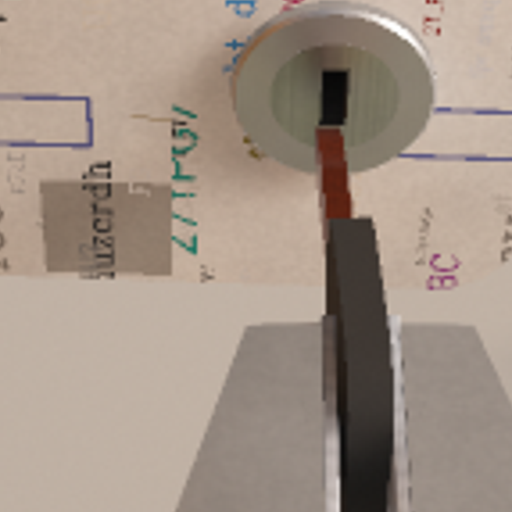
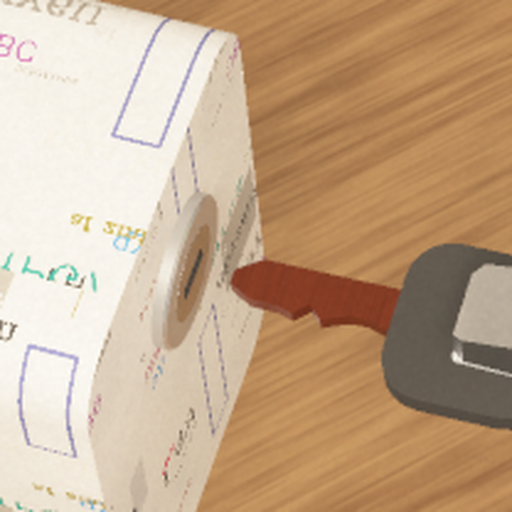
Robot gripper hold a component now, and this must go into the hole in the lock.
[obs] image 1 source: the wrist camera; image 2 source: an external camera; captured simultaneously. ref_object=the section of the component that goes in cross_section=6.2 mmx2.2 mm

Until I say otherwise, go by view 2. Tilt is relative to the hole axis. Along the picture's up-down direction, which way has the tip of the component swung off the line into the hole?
Downward

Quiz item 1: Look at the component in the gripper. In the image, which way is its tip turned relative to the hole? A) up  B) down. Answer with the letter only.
B

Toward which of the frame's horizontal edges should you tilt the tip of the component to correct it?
Toward the top edge

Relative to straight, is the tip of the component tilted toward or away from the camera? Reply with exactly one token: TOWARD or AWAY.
AWAY

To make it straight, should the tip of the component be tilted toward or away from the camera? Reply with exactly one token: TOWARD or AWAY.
TOWARD

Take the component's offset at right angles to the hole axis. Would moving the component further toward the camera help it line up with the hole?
Yes

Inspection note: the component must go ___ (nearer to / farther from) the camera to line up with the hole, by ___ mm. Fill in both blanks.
Nearer to, 1.0 mm

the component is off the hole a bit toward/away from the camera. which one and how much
away, 1.0 mm
